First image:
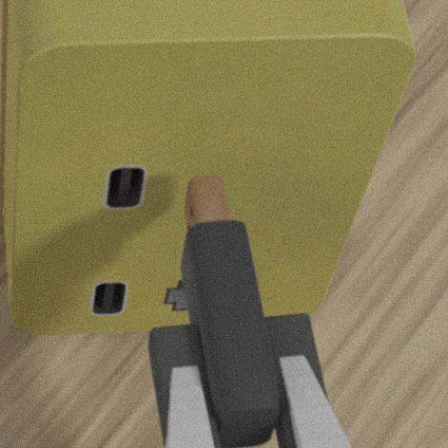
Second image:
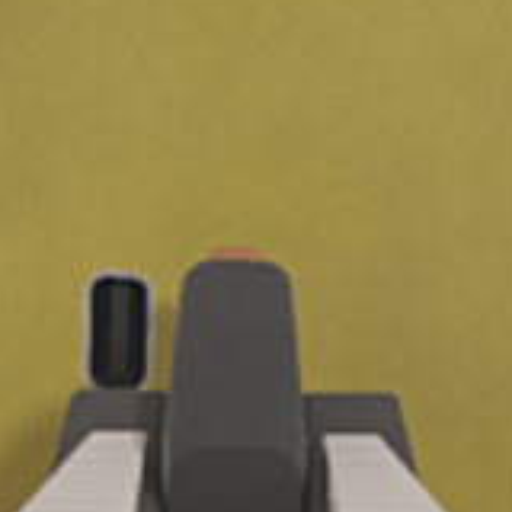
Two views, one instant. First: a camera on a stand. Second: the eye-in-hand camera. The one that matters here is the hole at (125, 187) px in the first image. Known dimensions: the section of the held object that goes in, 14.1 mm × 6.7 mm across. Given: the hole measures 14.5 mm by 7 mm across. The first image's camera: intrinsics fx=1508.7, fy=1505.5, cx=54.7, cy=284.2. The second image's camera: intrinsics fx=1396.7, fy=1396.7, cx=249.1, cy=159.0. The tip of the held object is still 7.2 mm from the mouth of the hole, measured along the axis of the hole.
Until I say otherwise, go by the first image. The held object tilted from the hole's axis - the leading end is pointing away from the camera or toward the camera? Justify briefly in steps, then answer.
Leading end at x=202, y=194
50 mm back along its center line: x=246, y=426
If it were straight, that would be at x=236, y=424
The difference has a component of 3.7 px away from the camera
At about 2.3 px/mm, that's 3.7 / 2.3 = 1.6 mm
Its back end leans asin(1.6 / 50) = 2° that way, so its leading end points toward the camera
=> toward

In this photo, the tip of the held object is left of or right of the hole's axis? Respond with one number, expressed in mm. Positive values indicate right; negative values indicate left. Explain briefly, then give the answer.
Leading end at x=202, y=194, hole at x=125, y=187
Gap along the axis ≈ 7.2 mm
Pushed straight in, it lands at x=198, y=164
Its miss has a component of 75.3 px right
Scale that way ≈ 4.99 px/mm
Offset = 75.3 / 4.99 = 15.1 mm
=> 15.1

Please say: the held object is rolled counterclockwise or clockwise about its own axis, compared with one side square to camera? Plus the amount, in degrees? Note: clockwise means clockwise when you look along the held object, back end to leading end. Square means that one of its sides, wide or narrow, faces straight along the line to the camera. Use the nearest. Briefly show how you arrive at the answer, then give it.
Across its leading end, its midline runs from x=185, y=196 to x=219, y=193
Square to the camera, that would run from x=185, y=197 to x=219, y=191
So it's rolled about 11° clockwise
=> clockwise, 11 deg

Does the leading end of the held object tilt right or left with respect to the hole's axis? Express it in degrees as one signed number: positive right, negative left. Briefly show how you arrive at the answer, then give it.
Leading end at x=202, y=194
50 mm back along its center line: x=246, y=426
If it were straight, that would be at x=236, y=424
The difference has a component of 10.4 px right
At about 5.57 px/mm, that's 10.4 / 5.57 = 1.9 mm
Its back end leans asin(1.9 / 50) = 2° that way, so its leading end points left
=> -2

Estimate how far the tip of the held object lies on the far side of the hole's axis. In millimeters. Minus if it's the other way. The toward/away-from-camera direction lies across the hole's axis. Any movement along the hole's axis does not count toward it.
-4.6

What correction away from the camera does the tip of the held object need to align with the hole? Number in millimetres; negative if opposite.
4.6
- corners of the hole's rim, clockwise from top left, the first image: x=110, y=167, x=145, y=166, x=139, y=206, x=105, y=208
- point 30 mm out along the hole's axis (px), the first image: x=140, y=316
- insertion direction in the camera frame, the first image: [-0.07, -0.86, 0.51]
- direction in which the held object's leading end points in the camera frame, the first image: [-0.11, -0.87, 0.48]
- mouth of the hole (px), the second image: x=118, y=333
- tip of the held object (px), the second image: x=236, y=304
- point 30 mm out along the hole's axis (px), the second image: x=79, y=446
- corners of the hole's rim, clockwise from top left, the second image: x=90, y=274, x=149, y=277, x=146, y=391, x=88, y=388
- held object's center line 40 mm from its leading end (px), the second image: x=234, y=481
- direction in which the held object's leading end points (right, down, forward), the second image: [0.00, -0.28, 0.96]
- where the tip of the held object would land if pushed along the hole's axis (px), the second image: x=239, y=283

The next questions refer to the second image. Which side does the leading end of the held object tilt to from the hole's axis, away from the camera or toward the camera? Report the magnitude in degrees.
toward, 1 deg
